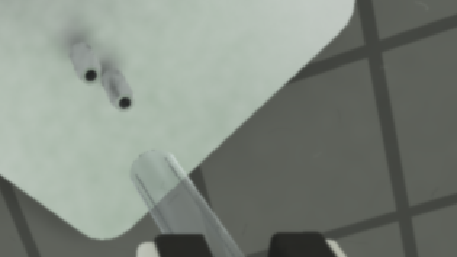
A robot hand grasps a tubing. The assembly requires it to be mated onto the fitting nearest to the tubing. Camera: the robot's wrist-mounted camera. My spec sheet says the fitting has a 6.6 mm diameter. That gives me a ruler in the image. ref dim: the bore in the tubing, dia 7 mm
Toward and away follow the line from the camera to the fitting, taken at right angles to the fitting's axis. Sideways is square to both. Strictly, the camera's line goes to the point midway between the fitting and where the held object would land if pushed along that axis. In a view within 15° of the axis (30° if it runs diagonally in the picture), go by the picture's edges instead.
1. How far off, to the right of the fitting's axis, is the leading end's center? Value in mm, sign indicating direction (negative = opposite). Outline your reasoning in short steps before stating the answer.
Leading end at [152, 169], fitting at [90, 75]
Gap along the axis ≈ 54.4 mm
Pushed straight on, it lands at [102, 69]
Its miss has a component of 12.4 px to the right
Scale that way ≈ 3.9 px/mm
Offset = 12.4 / 3.9 = 3.2 mm
Answer: 3.2

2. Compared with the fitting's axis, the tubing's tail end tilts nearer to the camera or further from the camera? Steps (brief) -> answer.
If it were straight, the tubing would be seen about 32° from end-on
It's seen about 38° from end-on
Its tail end leans 38 - 32 = 6° further from the camera, so its leading end points nearer to the camera
Answer: Further

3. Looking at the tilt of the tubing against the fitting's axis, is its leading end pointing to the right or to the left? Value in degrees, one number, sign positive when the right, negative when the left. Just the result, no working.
-4
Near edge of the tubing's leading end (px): [144, 151]
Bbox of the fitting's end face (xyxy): [81, 66, 100, 84]
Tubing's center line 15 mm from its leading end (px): [179, 210]
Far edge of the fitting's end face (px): [94, 83]
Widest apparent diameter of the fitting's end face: 20 px
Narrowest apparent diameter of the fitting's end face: 18 px
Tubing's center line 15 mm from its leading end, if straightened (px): [171, 207]
